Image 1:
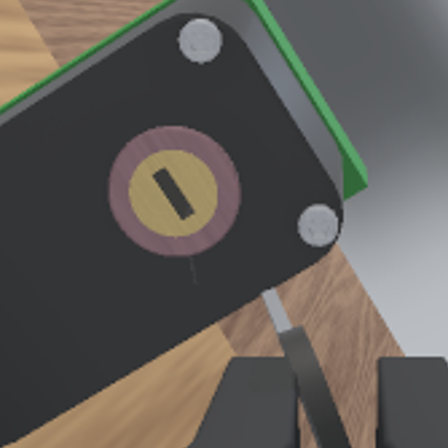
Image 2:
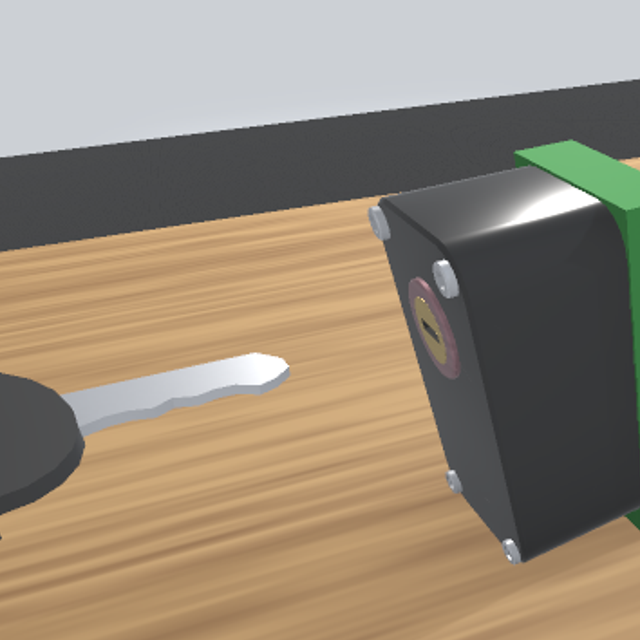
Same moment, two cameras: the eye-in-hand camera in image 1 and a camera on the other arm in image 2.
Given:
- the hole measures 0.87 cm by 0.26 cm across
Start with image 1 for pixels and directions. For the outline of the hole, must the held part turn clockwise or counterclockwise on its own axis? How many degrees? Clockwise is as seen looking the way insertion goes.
14° counterclockwise

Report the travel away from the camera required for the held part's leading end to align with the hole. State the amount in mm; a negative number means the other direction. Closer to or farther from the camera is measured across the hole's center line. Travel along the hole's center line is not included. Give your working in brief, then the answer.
Image 1: leading end at (273, 307), hole at (173, 193)
Image 2: leading end at (286, 367), hole at (430, 330)
Let g be the gap along the axis, d the offset away from image 1's camera, and s the offset to the right in image 1
s ≈ 18.8 mm
In image 1 it looks 8.7 mm out along the axis: 0.26 g + 0.95 d - 0.15 s = 8.7
In image 2 it looks 24.1 mm out along the axis: 0.97 g - 0.06 d - 0.24 s = 24.1
Solving: g = 29.7 mm, d = 4.0 mm
Final answer: -4.0

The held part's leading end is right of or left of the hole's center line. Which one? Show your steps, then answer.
Leading end at (273, 307), hole at (173, 193)
Gap along the axis ≈ 29.7 mm
Pushed straight in, it lands at (281, 249)
Its miss has a component of 118.8 px right
Scale that way ≈ 6.32 px/mm
Offset = 118.8 / 6.32 = 18.8 mm
Final answer: Right

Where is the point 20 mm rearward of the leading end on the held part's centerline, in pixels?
(297, 362)

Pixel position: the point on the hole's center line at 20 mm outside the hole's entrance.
(158, 226)

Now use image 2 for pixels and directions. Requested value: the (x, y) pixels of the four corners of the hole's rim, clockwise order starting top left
(420, 317), (437, 333), (440, 344), (424, 328)

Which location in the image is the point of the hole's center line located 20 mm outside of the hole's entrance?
(333, 360)

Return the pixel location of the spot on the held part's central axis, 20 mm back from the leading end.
(149, 398)

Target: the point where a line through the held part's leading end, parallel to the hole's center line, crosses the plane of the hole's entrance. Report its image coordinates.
(452, 317)
